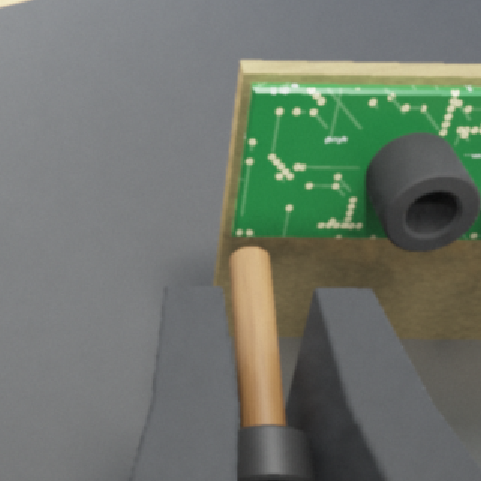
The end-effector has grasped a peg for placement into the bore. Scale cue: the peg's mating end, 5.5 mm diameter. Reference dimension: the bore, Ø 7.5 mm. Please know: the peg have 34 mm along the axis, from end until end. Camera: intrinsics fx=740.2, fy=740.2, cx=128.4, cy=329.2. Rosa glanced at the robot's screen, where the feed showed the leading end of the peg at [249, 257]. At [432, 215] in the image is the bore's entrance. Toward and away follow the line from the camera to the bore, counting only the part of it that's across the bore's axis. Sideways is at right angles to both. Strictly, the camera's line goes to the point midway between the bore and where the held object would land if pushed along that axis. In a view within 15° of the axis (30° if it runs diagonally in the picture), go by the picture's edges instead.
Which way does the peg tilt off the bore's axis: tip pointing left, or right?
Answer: right
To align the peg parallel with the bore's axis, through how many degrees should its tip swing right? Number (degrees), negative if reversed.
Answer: -8
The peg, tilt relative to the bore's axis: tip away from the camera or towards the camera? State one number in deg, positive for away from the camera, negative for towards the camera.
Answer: -14
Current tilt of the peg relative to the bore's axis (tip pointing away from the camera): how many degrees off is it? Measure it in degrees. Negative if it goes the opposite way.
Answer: -14
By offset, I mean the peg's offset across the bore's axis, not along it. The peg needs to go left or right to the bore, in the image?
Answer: Right
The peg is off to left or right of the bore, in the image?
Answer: Left
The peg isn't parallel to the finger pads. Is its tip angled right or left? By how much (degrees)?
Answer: 1° right
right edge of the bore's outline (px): [458, 206]
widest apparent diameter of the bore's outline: 55 px
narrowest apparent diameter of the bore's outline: 39 px
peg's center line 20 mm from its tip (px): [259, 385]
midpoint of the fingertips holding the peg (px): [255, 356]
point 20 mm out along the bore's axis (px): [478, 303]
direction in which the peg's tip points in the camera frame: [0.02, -0.85, 0.52]
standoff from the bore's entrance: 10.2 mm
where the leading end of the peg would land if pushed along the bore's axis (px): [241, 215]
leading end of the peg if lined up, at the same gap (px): [454, 257]
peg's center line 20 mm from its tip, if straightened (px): [268, 359]
